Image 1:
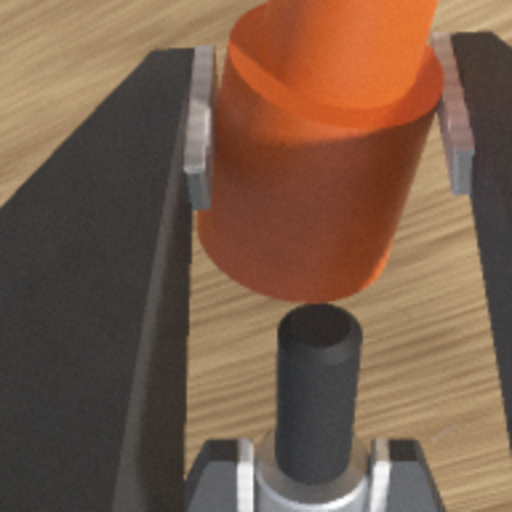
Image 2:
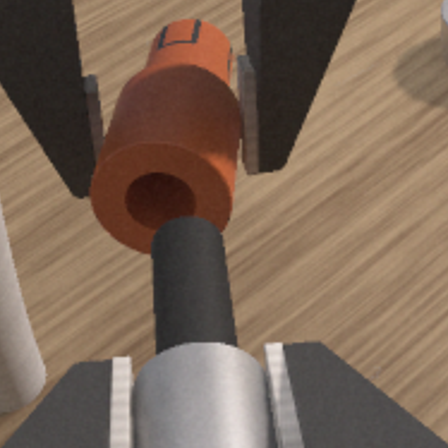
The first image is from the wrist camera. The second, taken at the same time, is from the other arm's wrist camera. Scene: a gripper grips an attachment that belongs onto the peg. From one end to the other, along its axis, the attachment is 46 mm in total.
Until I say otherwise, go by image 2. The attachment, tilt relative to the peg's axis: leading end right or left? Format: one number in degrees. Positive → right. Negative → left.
-9.0
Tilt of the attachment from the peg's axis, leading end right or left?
Left
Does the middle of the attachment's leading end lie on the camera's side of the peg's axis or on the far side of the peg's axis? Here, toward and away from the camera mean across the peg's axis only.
Far side
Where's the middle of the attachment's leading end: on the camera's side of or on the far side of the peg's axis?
Far side
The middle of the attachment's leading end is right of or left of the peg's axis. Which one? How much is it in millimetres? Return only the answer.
Left, 3.4 mm
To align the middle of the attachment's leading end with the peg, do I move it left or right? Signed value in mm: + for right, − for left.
3.4
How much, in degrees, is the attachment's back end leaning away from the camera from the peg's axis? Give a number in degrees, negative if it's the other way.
-0.4
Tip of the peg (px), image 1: (320, 325)
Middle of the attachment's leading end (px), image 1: (292, 232)
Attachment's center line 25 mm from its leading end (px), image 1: (339, 48)
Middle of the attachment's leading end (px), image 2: (160, 202)
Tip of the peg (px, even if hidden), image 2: (187, 239)
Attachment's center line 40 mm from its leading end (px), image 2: (188, 71)
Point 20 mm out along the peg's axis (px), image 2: (180, 159)
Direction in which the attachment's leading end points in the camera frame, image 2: [-0.08, 0.61, -0.79]
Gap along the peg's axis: 12.7 mm
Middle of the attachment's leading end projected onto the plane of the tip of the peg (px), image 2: (163, 255)
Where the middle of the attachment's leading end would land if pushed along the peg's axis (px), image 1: (290, 309)
